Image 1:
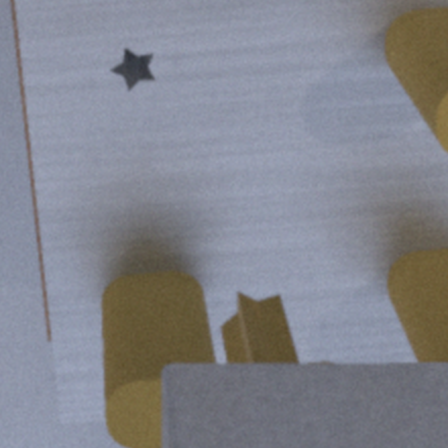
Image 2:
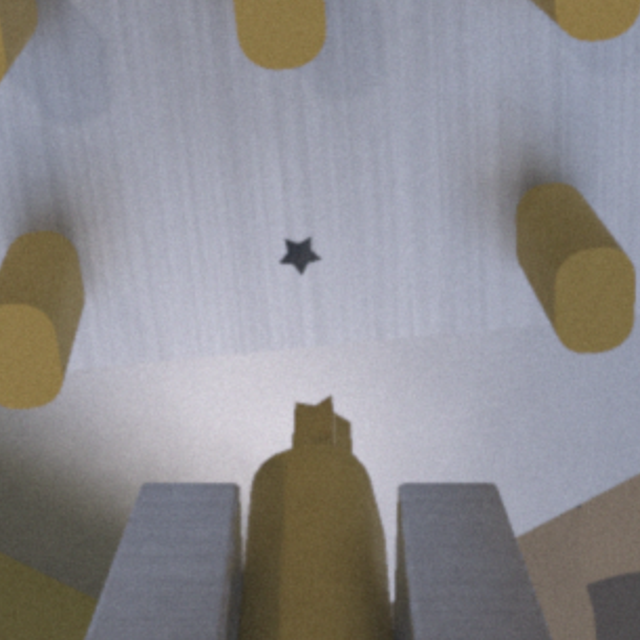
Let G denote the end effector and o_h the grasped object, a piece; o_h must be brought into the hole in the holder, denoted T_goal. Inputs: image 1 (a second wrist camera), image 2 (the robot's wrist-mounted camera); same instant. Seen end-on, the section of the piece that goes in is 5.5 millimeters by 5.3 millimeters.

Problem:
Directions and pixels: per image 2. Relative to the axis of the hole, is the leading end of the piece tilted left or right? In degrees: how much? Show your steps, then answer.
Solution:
Leading end at [319, 419]
20 mm back along its center line: [319, 561]
If it were straight, that would be at [335, 557]
The difference has a component of 16.6 px left
At about 13.28 px/mm, that's 16.6 / 13.28 = 1.3 mm
Its tail end leans asin(1.3 / 20) = 4° that way, so its leading end points right
=> 4° right
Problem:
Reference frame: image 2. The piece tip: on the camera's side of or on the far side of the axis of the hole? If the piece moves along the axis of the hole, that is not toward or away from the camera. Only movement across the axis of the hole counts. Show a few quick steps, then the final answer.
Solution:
Image 2: leading end at [319, 419], hole at [299, 254]
Image 1: leading end at [255, 317], hole at [134, 68]
Let g be the gap along the axis, d the offset away from image 2's camera, and s the offset to the right in image 2
s ≈ 0.0 mm
In image 2 it looks 15.0 mm out along the axis: 0.4 g + 0.92 d = 15.0
In image 1 it looks 7.3 mm across the axis (right is positive): -1.0 d - 0.02 s = 7.3
Solving: g = 54.3 mm, d = -7.3 mm
=> Camera's side
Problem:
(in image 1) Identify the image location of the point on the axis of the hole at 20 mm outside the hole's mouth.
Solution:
[143, 139]
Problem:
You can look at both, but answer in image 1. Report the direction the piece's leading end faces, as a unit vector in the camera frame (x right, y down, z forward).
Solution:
[0.00, -0.24, 0.97]
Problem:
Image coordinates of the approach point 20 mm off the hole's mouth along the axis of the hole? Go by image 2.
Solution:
[307, 321]
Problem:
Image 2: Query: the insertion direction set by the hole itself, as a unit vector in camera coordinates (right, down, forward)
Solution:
[-0.06, -0.38, 0.92]
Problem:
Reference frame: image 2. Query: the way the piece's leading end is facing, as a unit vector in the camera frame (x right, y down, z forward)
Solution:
[0.00, -0.40, 0.92]
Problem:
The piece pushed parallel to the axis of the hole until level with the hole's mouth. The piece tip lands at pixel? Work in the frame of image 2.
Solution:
[293, 204]
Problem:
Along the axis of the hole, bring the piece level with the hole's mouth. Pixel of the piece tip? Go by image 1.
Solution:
[192, 62]
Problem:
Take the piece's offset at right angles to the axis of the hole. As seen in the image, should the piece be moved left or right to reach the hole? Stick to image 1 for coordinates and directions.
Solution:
Left
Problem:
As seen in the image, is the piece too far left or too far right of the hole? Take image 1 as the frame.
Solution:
Too far right
